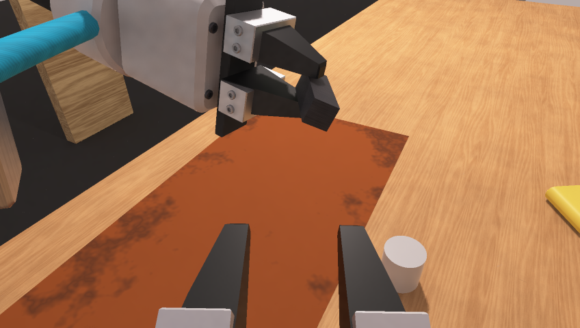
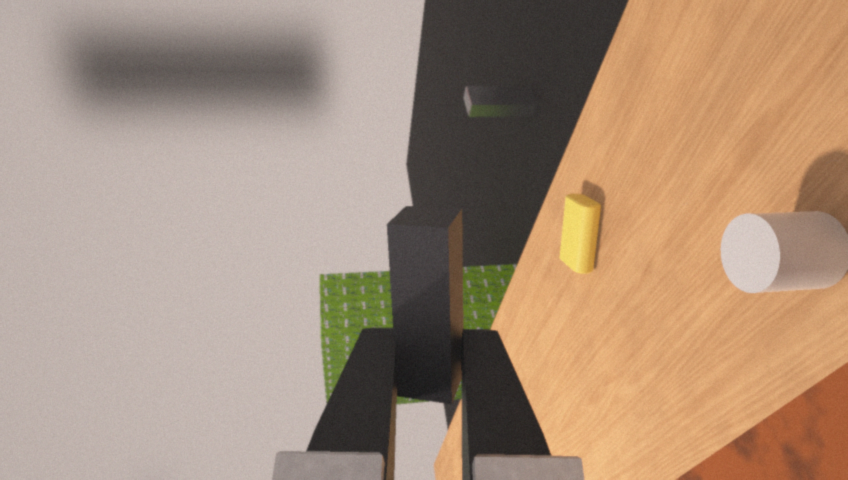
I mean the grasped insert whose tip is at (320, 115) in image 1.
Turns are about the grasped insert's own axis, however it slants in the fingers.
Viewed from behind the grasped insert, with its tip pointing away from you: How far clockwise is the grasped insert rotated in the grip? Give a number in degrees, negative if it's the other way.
-15
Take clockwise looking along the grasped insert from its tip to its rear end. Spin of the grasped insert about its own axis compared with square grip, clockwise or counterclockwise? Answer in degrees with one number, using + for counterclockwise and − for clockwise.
-15
